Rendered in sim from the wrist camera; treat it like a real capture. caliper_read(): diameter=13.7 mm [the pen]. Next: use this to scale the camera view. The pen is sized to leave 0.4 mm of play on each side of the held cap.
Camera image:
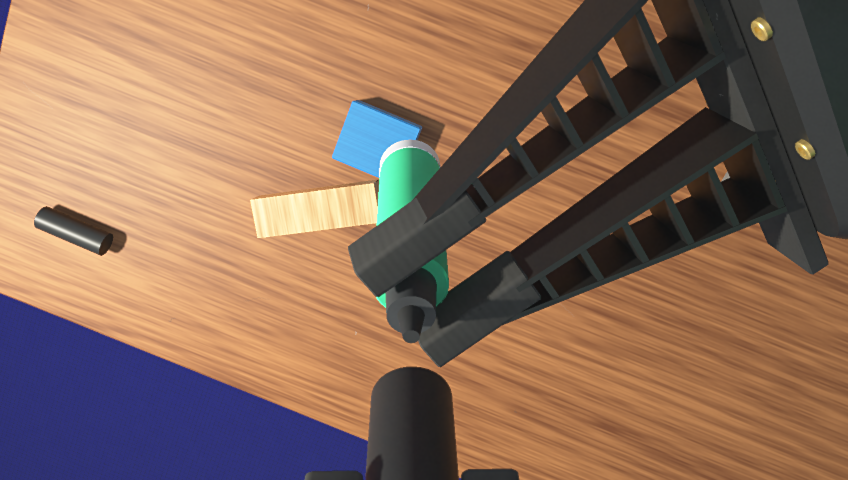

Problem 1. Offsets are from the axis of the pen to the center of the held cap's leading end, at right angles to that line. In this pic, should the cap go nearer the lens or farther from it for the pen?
Farther
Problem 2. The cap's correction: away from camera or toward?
Away from the camera.
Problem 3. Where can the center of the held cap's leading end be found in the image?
(411, 397)
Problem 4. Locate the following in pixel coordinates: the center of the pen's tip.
(411, 336)
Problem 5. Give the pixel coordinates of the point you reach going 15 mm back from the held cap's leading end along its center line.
(412, 449)
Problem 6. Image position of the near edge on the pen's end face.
(411, 330)
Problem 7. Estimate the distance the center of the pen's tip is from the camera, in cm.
17.1 cm
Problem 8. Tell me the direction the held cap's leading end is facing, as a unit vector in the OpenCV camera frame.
[-0.02, -0.48, 0.88]
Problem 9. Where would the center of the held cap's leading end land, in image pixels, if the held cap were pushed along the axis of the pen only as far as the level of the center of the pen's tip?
(411, 330)
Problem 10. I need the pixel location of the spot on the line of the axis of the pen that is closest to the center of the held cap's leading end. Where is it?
(411, 404)
